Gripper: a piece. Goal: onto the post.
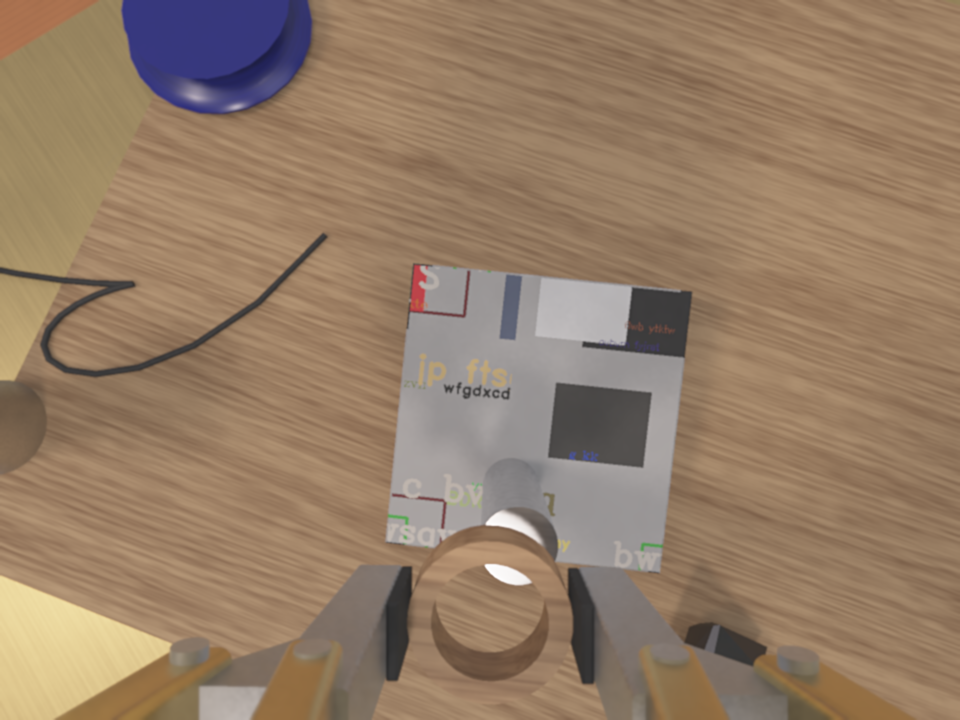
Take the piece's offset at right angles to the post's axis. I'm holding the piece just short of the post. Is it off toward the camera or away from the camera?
It's off away from the camera.
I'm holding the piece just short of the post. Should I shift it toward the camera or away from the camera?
I should shift it toward the camera.
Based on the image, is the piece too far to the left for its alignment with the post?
Yes
